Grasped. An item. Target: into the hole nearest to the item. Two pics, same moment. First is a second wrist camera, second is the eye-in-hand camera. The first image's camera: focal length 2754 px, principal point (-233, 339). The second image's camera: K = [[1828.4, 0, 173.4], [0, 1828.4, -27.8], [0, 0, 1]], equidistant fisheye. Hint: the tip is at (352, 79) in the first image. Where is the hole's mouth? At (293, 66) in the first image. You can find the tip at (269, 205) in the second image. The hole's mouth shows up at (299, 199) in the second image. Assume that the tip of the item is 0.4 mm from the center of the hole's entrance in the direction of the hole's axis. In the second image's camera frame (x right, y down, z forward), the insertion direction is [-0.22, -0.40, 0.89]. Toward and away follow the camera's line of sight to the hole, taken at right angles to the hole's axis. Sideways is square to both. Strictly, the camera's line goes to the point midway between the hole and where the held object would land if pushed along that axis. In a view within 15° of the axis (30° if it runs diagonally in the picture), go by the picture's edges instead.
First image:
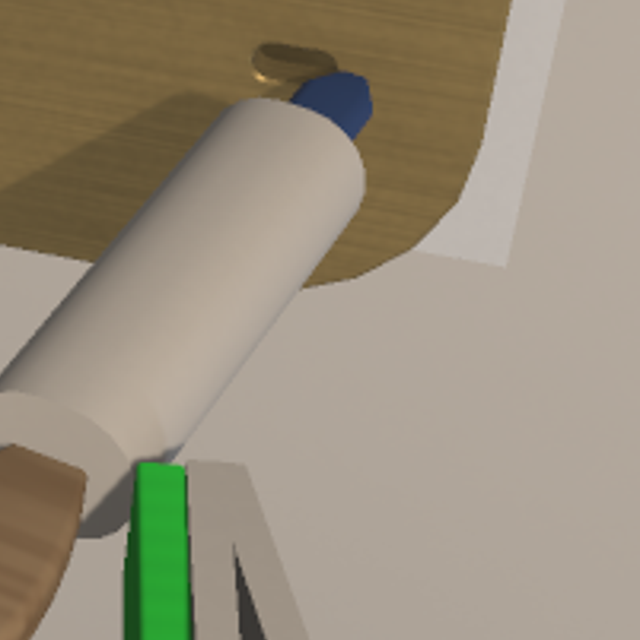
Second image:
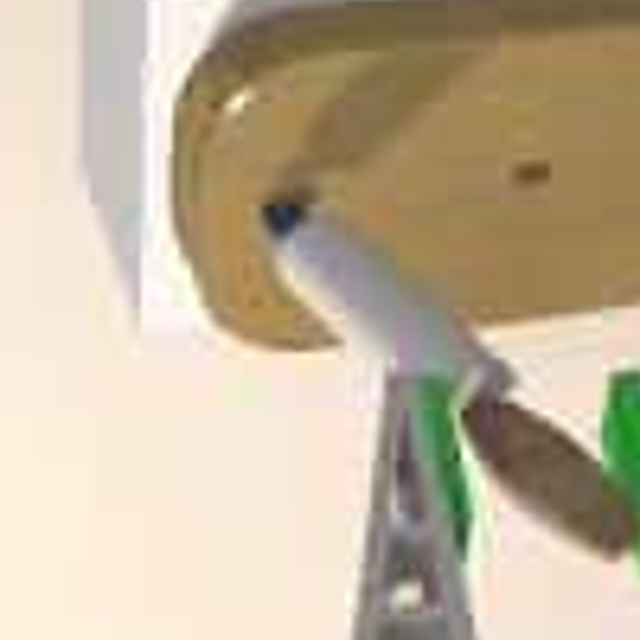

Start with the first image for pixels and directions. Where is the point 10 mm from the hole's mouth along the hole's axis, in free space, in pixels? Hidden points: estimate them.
(266, 154)
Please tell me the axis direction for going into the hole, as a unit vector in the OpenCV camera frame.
[0.30, -0.59, 0.74]
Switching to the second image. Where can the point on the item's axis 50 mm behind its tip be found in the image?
(522, 449)
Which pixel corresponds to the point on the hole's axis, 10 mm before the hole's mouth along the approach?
(324, 245)
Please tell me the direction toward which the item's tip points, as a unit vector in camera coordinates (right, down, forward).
[-0.44, -0.37, 0.82]
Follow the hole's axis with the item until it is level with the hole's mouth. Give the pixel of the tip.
(268, 203)
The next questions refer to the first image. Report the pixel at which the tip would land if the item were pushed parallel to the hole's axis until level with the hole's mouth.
(353, 76)
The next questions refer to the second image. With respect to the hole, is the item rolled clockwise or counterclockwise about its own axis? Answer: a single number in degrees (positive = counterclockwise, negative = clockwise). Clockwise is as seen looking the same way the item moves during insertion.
0.0
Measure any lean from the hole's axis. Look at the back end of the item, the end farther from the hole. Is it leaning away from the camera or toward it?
Away
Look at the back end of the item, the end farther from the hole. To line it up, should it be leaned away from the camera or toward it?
Toward it
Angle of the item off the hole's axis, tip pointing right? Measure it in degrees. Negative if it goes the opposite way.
-11.9
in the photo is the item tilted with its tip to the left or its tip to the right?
left
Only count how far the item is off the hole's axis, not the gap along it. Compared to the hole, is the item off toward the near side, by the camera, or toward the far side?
Toward the near side, 1.6 mm.
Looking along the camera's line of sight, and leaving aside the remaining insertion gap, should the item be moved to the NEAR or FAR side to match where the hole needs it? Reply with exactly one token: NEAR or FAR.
FAR
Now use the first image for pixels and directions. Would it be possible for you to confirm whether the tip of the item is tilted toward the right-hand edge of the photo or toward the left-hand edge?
It is tilted toward the right-hand edge.
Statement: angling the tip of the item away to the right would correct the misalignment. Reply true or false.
false
